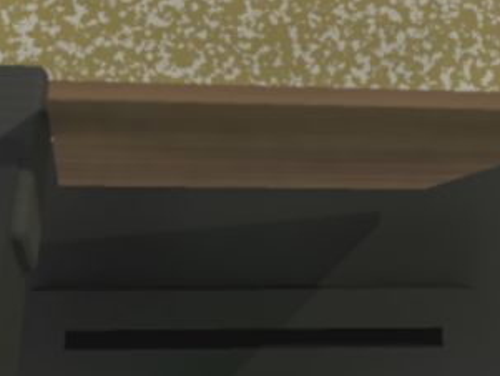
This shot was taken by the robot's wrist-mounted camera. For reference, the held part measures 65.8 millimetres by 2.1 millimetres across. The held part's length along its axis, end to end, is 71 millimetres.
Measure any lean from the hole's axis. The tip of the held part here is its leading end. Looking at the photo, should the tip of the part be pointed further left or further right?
It should be pointed further right.

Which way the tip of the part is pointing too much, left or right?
It points too much to the left.

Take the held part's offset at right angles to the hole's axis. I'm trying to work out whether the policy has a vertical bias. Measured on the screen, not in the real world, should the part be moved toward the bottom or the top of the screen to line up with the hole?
Bottom

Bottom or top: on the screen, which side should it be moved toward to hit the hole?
bottom

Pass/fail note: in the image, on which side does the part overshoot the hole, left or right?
Left

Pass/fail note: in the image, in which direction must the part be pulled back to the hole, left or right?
Right

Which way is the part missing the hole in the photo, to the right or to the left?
It's missing it to the left.

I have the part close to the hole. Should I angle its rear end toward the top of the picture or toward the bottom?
Bottom
